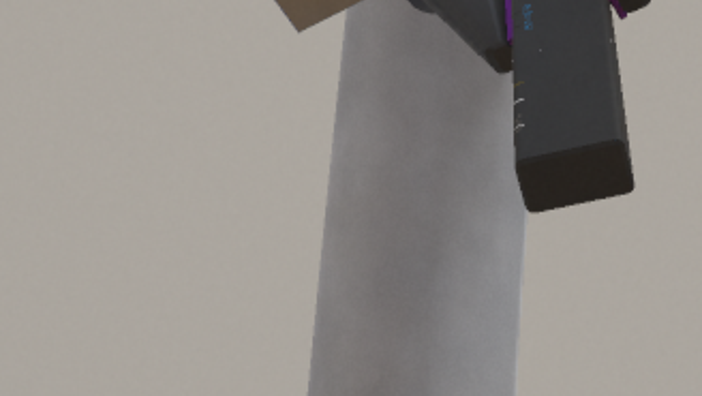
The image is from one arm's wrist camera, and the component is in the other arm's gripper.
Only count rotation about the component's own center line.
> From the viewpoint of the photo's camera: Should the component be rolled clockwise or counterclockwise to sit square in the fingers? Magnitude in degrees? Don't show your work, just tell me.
Counterclockwise, 15°
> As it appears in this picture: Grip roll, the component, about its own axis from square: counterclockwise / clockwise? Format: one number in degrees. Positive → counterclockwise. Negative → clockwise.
-15
